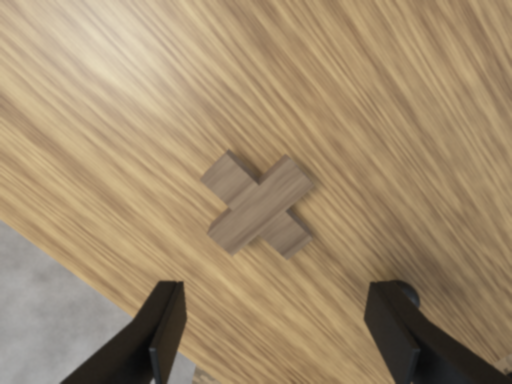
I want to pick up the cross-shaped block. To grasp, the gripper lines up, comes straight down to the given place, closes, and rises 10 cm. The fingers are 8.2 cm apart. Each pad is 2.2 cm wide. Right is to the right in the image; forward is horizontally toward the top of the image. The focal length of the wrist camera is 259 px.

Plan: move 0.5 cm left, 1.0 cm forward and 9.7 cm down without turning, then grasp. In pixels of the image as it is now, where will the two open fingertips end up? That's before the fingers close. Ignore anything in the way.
(209, 202) and (312, 203)

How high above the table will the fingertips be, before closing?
1.1 cm

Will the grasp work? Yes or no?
Yes

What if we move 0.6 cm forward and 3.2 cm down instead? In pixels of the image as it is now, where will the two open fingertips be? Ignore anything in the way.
(199, 251) and (344, 251)

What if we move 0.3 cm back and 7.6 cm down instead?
(212, 228) and (323, 229)

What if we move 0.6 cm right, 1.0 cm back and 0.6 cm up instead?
(198, 328) and (382, 328)

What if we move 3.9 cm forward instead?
(176, 221) and (379, 222)

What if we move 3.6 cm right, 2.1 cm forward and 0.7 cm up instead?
(266, 271) and (470, 271)

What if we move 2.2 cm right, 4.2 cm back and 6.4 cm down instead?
(242, 283) and (352, 283)

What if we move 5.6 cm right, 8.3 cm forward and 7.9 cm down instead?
(292, 106) and (420, 107)

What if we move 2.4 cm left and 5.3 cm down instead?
(169, 241) and (295, 241)
